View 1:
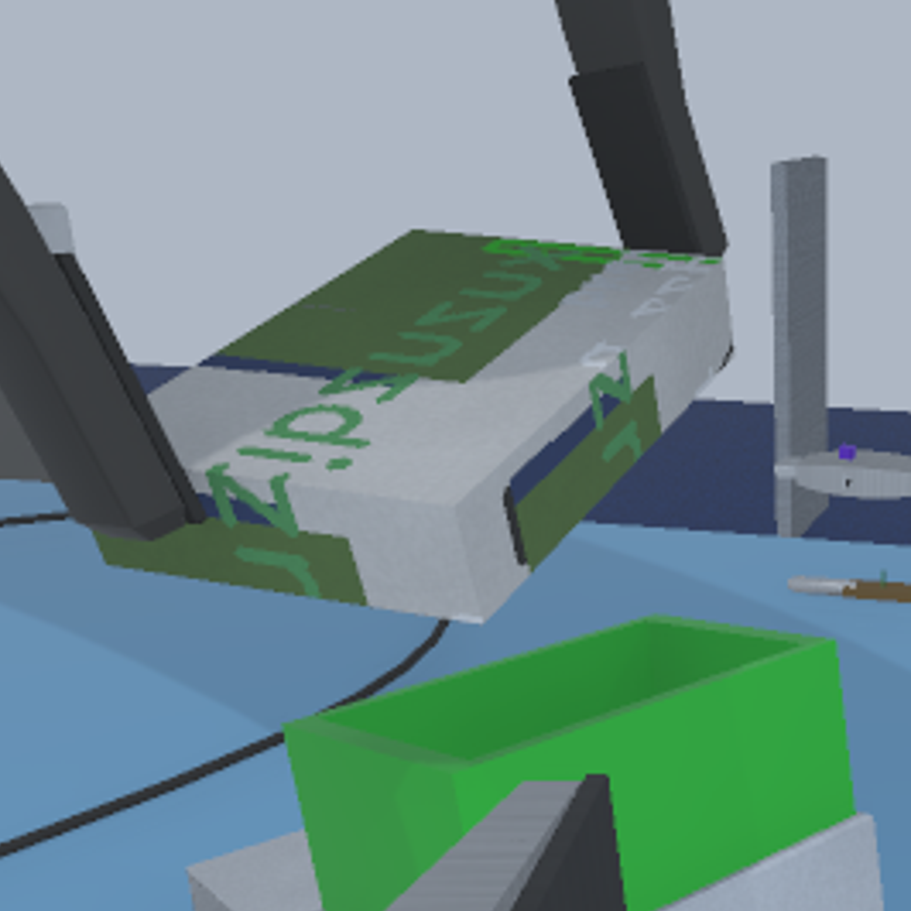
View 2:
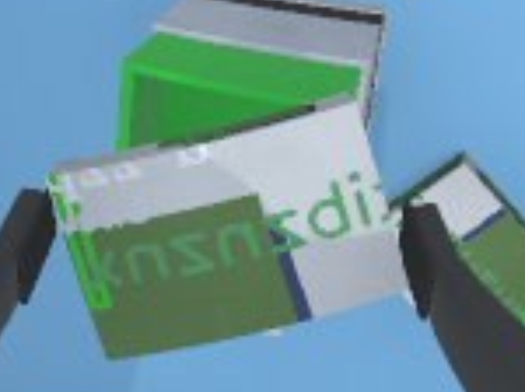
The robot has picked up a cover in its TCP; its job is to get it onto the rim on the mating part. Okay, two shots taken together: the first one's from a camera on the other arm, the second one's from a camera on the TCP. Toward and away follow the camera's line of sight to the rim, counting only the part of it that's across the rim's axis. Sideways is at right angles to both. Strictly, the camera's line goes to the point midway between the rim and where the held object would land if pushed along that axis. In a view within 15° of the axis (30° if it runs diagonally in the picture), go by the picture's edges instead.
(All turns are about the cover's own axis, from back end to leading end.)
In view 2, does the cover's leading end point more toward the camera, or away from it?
Away
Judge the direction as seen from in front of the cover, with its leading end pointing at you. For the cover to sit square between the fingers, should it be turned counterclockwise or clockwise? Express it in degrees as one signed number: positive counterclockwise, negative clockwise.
18
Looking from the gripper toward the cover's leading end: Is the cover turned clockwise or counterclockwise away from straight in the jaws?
Counterclockwise
